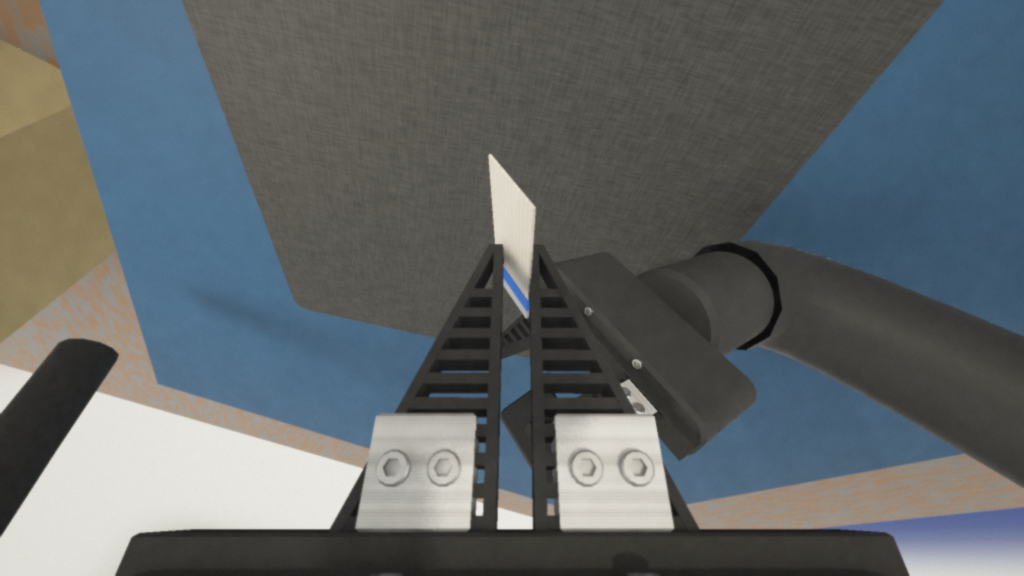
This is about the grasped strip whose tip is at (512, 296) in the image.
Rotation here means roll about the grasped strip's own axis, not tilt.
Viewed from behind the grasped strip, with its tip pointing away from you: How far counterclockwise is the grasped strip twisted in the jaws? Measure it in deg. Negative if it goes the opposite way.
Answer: 32

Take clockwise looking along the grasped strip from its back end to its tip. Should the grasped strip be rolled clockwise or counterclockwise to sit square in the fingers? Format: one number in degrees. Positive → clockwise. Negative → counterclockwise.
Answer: 32
